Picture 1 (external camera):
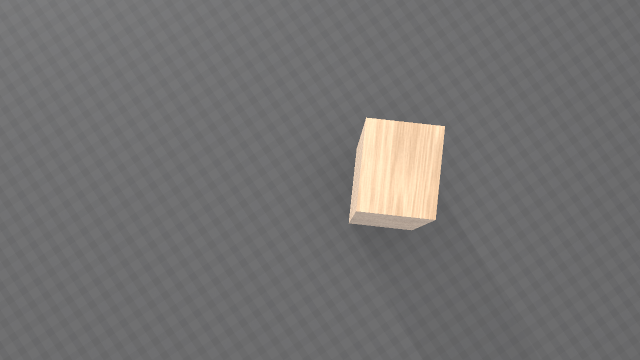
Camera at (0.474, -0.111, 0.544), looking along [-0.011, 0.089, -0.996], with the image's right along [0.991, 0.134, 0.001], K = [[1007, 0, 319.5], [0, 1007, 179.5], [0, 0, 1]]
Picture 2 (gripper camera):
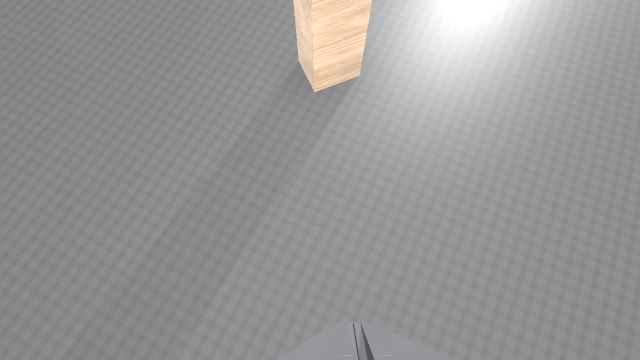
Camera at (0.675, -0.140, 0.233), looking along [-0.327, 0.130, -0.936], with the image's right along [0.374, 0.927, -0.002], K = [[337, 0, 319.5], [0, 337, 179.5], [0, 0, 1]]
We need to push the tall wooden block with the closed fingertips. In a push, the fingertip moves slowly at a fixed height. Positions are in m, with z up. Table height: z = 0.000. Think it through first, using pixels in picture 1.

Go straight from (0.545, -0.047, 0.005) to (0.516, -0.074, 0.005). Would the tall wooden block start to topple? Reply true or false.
Center of mass: (391, 180)
Path: (465, 170) to (406, 212)
The push is 0.005 m up, and the edge of the base is 0.020 m past the center of mass.
Tipping takes table friction over about 4.0, and most tables have less.
Answer: false
